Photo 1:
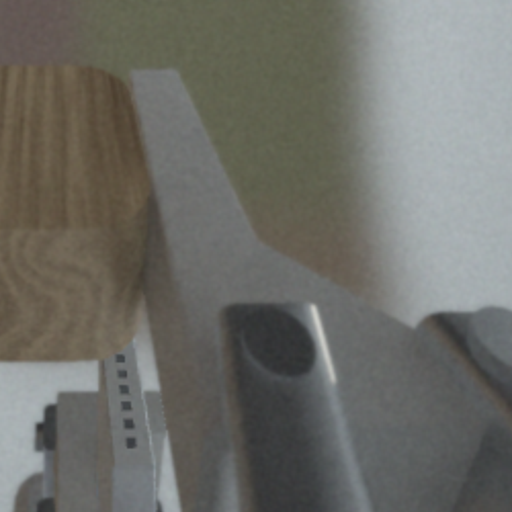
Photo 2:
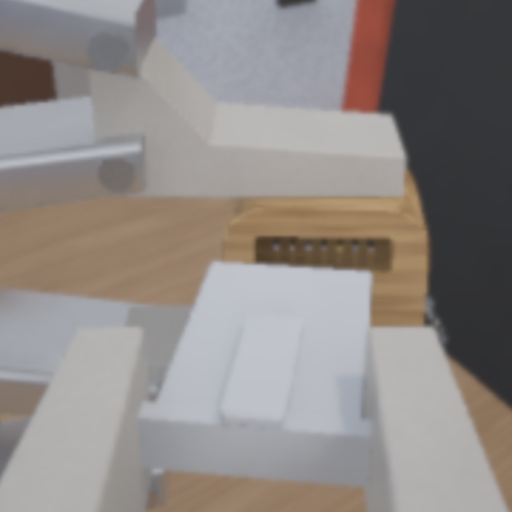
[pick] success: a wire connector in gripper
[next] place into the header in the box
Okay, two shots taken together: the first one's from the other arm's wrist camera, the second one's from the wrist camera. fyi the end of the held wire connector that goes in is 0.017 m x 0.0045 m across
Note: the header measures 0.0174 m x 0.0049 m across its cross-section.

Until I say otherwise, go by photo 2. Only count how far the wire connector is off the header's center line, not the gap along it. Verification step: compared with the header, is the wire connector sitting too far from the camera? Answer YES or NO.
NO
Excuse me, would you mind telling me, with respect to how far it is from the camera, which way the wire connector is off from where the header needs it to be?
Too near the camera
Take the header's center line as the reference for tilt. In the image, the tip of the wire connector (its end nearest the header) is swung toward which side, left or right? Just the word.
right
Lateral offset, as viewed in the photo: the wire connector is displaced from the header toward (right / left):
Left
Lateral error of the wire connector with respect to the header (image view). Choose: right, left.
Left
